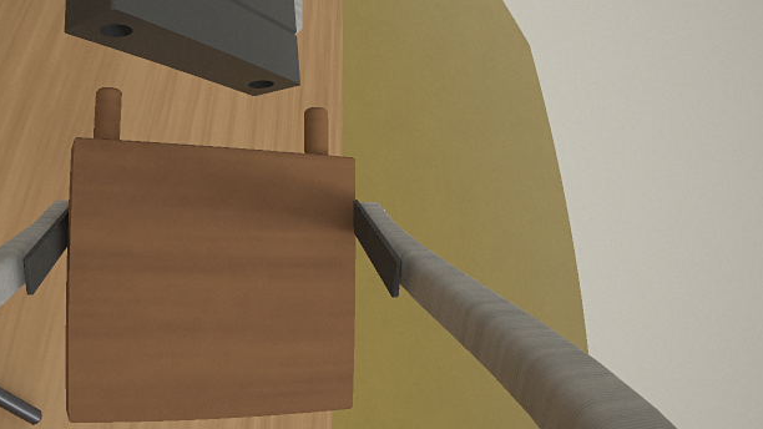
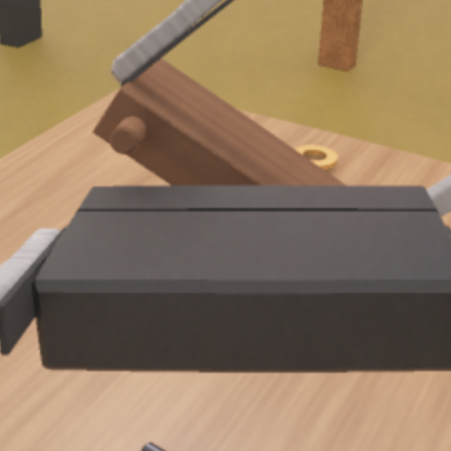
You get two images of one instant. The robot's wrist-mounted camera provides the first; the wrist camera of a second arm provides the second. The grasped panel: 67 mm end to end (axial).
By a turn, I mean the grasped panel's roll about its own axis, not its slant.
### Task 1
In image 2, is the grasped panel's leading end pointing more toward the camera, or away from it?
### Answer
Toward
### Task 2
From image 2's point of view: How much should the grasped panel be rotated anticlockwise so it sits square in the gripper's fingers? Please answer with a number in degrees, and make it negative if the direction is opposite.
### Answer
-17
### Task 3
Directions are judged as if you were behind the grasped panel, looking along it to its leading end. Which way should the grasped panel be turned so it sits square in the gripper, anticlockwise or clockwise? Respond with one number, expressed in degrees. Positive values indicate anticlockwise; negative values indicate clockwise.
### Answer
17
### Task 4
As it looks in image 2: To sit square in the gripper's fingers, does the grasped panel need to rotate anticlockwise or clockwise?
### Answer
Clockwise
